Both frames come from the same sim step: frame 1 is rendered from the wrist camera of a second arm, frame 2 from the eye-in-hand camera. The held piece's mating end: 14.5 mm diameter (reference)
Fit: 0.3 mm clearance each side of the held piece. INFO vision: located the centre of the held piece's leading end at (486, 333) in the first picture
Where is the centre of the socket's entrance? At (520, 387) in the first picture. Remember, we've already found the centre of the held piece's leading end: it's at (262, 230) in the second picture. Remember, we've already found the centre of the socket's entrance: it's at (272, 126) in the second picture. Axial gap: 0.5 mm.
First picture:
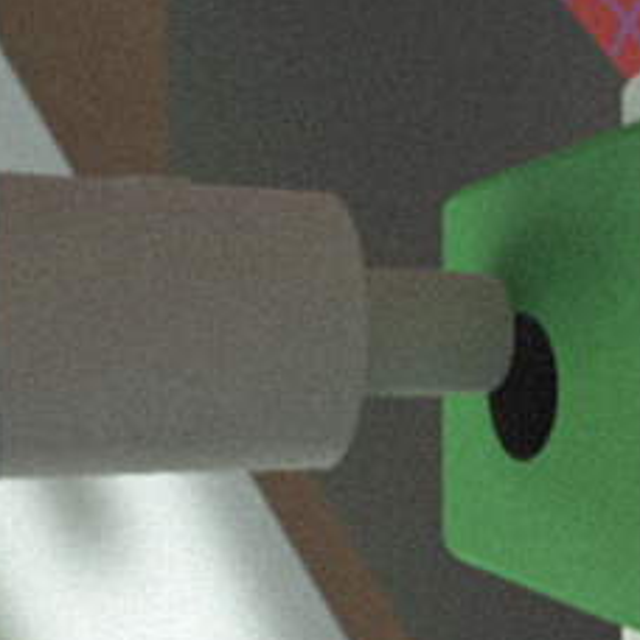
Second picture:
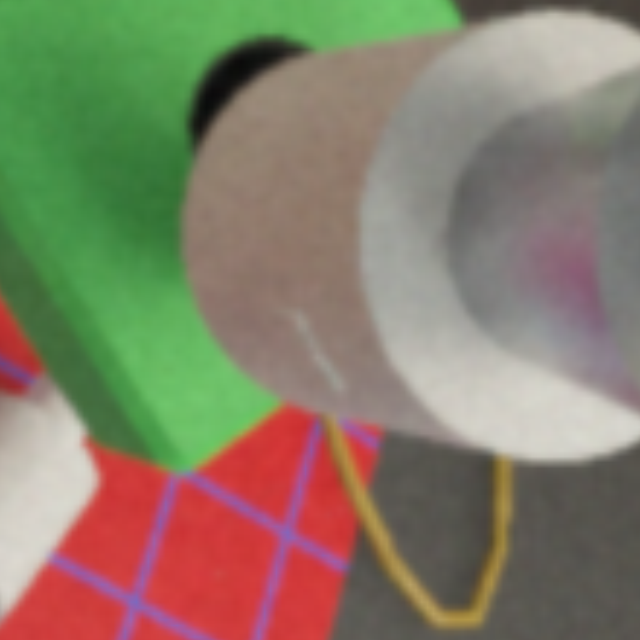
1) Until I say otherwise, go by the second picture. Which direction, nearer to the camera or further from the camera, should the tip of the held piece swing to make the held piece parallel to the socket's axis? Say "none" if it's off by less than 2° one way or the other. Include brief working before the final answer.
If it were straight, the held piece would be seen about 22° from end-on
It's seen about 22° from end-on
Its rear end leans 22 - 22 = 0°
So: none

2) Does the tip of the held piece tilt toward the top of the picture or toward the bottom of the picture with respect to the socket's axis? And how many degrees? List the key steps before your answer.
Tip at (262, 230)
50 mm back along its center line: (530, 236)
If it were straight, that would be at (530, 236)
The difference has a component of 0.0 px toward the bottom of the picture
At about 14.18 px/mm, that's 0.0 / 14.18 = 0.0 mm
Its rear end leans asin(0.0 / 50) = 0° that way
So: 0°

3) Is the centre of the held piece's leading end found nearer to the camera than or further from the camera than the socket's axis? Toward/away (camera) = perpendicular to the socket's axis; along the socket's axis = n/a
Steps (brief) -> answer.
The second picture: tip at (262, 230), socket at (272, 126)
The first picture: tip at (486, 333), socket at (520, 387)
Let g be the gap along the axis, d the offset away from the second picture's camera, and s the offset downward in the second picture
s ≈ 9.6 mm
In the second picture it looks -1.9 mm out along the axis: 0.38 g + 0.92 d - 0.06 s = -1.9
In the first picture it looks 3.9 mm out along the axis: 0.88 g + 0.25 d + 0.4 s = 3.9
Solving: g = 0.5 mm, d = -1.7 mm
So: nearer

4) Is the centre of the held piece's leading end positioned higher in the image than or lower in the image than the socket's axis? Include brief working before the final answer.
Tip at (262, 230), socket at (272, 126)
Gap along the axis ≈ 0.5 mm
Pushed straight in, it lands at (260, 230)
Its miss has a component of 103.9 px toward the bottom of the picture
Scale that way ≈ 10.8 px/mm
Offset = 103.9 / 10.8 = 9.6 mm
So: lower
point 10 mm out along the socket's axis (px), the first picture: (438, 387)
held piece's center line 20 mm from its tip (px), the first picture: (326, 331)
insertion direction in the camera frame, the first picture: [0.93, 0.00, 0.36]
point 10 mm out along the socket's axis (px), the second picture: (315, 121)
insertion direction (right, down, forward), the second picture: [-0.39, -0.01, 0.92]
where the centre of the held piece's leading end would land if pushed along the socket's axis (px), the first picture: (490, 333)

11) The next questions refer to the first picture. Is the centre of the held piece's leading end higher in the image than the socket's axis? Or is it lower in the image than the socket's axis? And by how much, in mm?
6.2 mm higher

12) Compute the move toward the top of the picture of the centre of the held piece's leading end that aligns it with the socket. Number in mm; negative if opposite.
-6.2

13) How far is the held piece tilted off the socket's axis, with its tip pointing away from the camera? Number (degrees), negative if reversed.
0
